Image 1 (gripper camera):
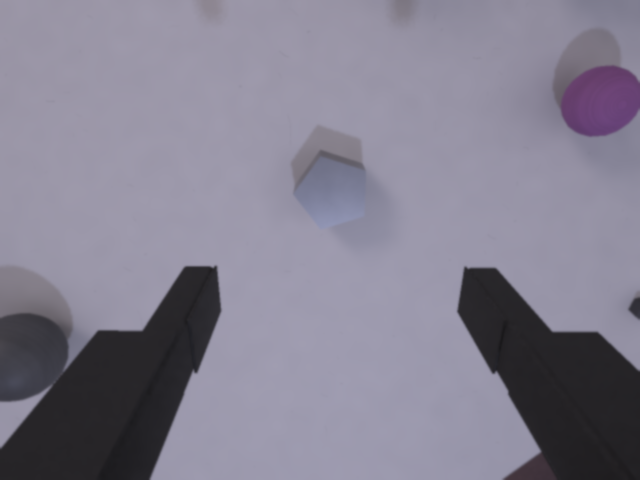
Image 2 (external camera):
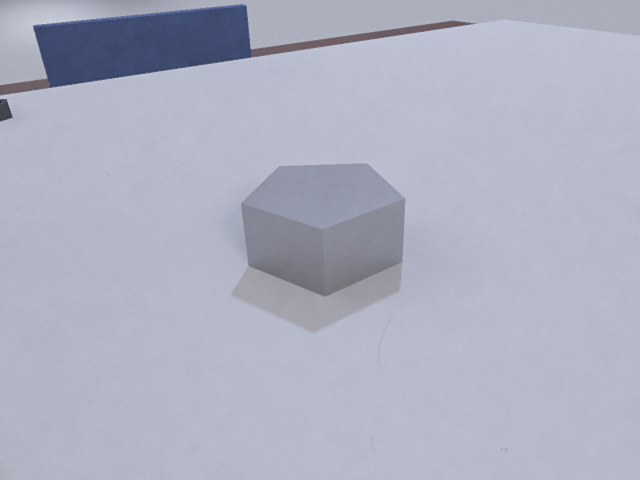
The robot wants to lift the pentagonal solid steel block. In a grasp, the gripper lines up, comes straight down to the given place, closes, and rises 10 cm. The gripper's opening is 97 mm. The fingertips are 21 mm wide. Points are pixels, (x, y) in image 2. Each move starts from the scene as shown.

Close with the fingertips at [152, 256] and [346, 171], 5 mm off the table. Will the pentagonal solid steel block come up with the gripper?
No.

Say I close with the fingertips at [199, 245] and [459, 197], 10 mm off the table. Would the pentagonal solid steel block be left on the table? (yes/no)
no

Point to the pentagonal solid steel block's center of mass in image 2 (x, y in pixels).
[324, 221]

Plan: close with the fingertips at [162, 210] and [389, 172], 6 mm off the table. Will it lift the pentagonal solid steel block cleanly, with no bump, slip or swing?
No.

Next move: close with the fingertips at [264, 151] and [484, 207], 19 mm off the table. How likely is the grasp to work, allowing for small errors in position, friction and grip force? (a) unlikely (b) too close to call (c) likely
a

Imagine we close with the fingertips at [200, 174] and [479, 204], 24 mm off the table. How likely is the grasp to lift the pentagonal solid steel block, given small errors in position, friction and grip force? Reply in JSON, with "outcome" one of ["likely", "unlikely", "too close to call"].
{"outcome": "too close to call"}

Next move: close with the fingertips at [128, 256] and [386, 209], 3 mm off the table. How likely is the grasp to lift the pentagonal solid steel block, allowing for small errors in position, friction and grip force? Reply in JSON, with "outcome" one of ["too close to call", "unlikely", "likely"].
{"outcome": "likely"}

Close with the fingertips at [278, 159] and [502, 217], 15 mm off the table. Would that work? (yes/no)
no

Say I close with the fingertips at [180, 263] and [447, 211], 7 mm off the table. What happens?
It's held firmly, and lifts cleanly.

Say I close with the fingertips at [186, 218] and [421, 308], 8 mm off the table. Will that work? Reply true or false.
true
